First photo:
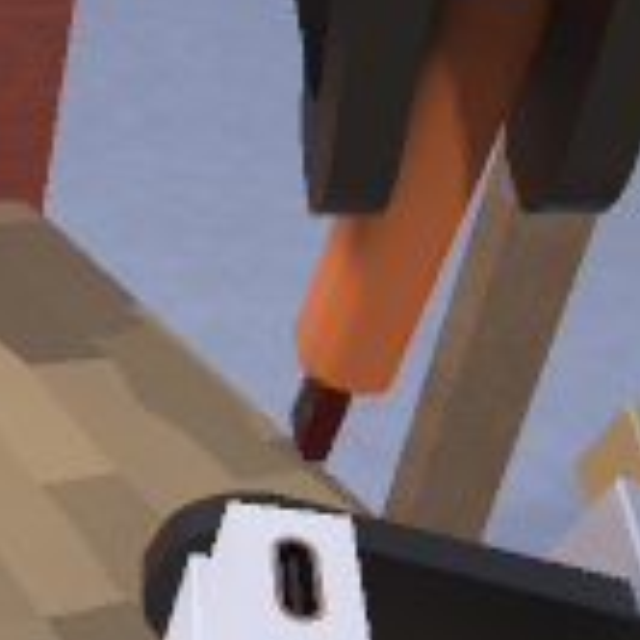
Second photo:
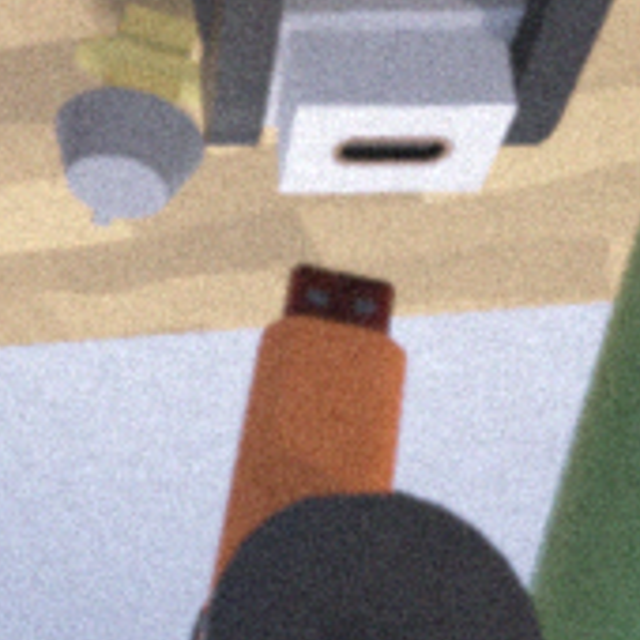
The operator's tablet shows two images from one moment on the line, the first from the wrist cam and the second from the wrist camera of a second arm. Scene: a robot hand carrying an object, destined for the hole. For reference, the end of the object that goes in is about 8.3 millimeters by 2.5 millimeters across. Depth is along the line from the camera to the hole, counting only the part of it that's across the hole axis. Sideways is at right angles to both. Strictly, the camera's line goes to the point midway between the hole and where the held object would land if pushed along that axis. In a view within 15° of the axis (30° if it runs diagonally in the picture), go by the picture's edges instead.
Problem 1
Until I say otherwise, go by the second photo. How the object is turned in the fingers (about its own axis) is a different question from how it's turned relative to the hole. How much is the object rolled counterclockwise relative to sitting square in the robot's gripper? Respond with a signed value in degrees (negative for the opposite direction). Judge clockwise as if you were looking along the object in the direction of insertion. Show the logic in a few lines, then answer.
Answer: Across its tip, its midline runs from (291, 268) to (395, 290)
Square in the fingers, that would run from (291, 268) to (395, 290)
So it's rolled about 0°
Final answer: 0
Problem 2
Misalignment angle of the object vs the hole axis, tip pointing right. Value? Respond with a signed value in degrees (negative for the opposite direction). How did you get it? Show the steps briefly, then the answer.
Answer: Tip at (342, 279)
10 mm back along its center line: (326, 382)
If it were straight, that would be at (353, 392)
The difference has a component of 25.1 px left
At about 13.8 px/mm, that's 25.1 / 13.8 = 1.8 mm
Its back end leans asin(1.8 / 10) = 10° that way, so its tip points right
Final answer: 10
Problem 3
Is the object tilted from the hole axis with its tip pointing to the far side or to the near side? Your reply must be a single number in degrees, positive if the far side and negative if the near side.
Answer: 9
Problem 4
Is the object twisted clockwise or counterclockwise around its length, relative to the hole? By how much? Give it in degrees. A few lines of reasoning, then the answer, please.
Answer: Across its tip, its midline runs from (291, 268) to (395, 290)
Matched to the hole, that would run from (290, 270) to (395, 288)
So it's rolled about 3° clockwise
Final answer: 3° clockwise
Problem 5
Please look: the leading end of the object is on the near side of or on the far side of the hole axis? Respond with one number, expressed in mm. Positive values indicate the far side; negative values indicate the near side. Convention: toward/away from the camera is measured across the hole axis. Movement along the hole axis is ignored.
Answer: 0.7
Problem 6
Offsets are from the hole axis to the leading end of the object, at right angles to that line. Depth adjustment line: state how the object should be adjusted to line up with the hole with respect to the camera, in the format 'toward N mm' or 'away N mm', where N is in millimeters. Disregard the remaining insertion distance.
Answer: toward 0.7 mm
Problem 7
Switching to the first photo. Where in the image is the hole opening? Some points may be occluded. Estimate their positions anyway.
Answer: (297, 578)
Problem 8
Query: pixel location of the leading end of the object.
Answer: (306, 439)
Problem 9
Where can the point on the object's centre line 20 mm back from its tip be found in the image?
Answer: (401, 205)
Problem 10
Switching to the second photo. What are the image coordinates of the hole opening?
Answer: (392, 151)
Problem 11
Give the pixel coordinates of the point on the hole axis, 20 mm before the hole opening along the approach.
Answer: (419, 367)
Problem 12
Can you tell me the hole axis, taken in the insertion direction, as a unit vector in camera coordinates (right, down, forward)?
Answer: [0.04, -0.89, 0.45]
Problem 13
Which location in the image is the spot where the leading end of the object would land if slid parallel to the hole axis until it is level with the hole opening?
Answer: (331, 165)
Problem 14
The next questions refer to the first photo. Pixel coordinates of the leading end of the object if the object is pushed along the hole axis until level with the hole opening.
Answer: (272, 537)
